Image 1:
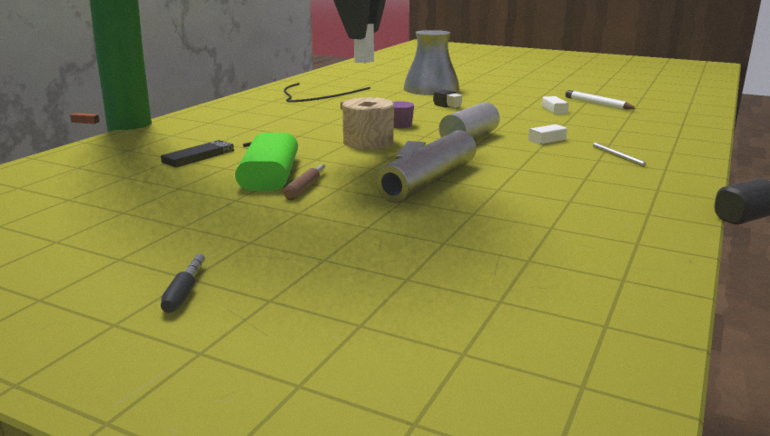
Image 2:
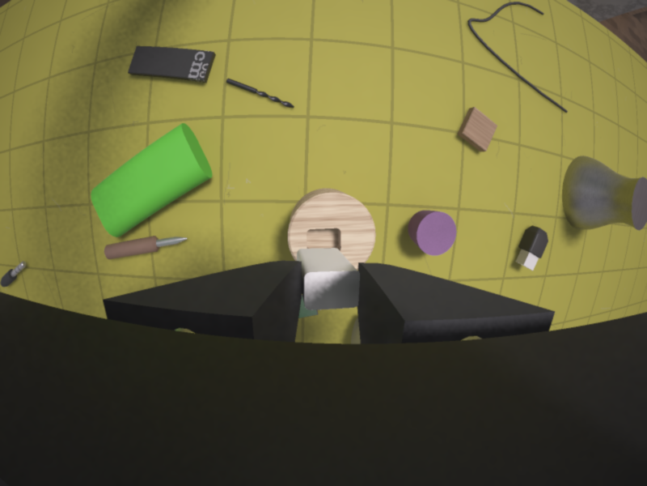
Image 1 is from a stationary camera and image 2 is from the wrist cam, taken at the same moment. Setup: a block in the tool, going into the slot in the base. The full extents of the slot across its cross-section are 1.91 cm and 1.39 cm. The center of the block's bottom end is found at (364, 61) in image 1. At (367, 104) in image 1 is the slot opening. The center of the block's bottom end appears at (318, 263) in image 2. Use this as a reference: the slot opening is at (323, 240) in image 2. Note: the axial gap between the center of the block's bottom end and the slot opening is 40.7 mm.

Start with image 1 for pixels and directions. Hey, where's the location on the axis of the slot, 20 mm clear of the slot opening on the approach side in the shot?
(367, 83)
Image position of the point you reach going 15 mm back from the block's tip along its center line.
(364, 45)
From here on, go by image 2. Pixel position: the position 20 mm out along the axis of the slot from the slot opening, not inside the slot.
(327, 250)
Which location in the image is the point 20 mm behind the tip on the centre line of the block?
(325, 277)
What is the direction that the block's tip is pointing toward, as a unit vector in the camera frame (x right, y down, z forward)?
[-0.15, -0.20, 0.97]
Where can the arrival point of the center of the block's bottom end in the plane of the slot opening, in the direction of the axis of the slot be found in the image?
(313, 240)
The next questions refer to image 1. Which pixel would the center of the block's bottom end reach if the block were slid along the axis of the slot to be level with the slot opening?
(364, 105)
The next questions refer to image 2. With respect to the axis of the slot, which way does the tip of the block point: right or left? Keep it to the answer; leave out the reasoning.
left
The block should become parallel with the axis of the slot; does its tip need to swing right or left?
right
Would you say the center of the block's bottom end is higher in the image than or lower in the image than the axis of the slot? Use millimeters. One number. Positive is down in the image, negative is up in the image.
-0.3
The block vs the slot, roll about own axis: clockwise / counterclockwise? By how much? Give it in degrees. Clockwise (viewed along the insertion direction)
3 deg clockwise
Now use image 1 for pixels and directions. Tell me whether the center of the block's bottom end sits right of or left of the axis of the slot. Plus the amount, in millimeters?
2.8 mm left
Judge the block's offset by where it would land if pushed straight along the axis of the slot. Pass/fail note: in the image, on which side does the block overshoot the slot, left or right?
Left
